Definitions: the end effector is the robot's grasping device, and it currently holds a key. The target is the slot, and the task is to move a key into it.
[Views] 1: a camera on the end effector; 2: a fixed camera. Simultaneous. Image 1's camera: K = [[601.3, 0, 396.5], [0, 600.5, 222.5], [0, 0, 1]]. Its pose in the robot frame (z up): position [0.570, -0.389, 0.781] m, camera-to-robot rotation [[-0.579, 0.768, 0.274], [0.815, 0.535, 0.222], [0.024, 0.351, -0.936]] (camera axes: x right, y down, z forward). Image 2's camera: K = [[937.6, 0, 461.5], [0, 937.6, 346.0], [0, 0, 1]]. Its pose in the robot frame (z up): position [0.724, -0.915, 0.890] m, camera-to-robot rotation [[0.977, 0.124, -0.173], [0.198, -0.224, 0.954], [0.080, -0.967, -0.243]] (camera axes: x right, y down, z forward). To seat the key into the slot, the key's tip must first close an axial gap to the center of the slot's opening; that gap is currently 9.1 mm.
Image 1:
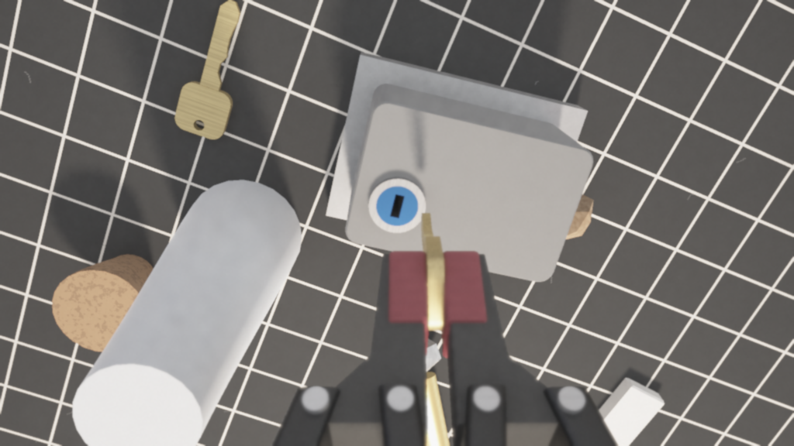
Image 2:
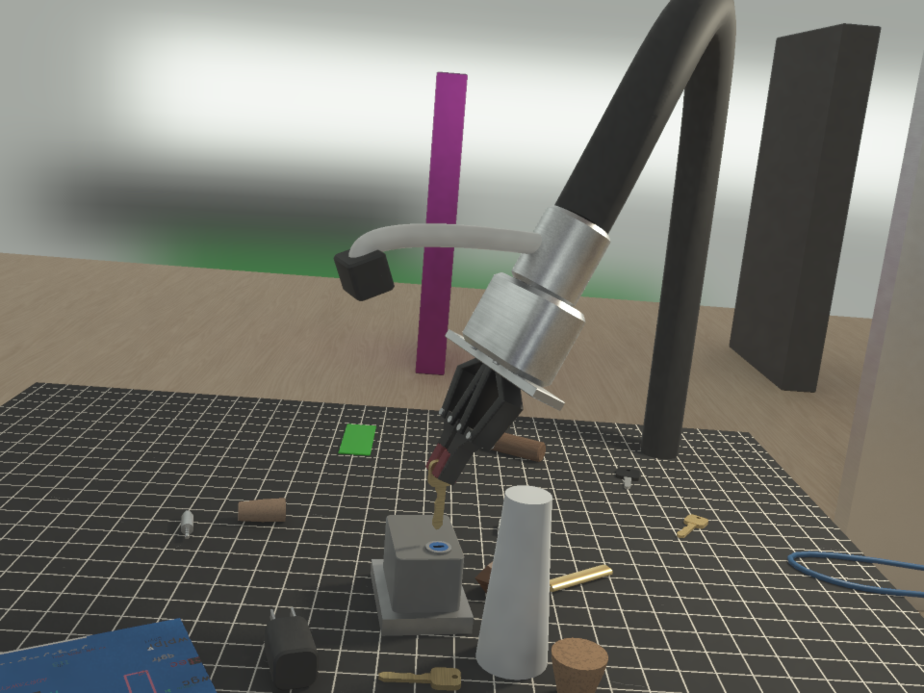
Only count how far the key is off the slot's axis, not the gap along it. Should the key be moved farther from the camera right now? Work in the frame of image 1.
No

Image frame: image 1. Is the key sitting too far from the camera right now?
Yes

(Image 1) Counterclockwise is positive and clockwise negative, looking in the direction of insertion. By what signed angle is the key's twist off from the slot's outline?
+13.6°

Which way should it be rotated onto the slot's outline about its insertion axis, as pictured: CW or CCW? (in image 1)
CW

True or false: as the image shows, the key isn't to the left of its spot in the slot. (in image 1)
True

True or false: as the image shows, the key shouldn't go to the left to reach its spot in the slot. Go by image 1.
False

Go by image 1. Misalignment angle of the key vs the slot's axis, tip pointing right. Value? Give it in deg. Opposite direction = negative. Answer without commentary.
1.4

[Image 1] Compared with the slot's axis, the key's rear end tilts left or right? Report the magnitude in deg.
Left, 1.4 deg
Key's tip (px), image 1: (425, 219)
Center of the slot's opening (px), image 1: (397, 206)
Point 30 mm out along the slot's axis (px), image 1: (400, 244)
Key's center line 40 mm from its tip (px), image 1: (432, 280)
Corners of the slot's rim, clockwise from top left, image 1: (395, 194), (404, 196), (398, 218), (389, 216)
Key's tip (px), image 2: (436, 528)
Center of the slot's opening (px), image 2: (438, 546)
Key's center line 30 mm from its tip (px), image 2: (440, 487)
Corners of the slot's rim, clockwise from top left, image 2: (432, 545), (443, 545), (444, 547), (433, 547)
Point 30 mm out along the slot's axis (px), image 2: (442, 504)
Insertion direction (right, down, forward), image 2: [-0.08, 0.97, 0.24]
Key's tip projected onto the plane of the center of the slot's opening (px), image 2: (435, 541)
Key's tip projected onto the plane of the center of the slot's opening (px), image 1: (423, 209)

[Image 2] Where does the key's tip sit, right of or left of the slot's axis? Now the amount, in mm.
Left, 2.3 mm

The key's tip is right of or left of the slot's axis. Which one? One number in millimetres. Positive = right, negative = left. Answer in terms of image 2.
-2.3
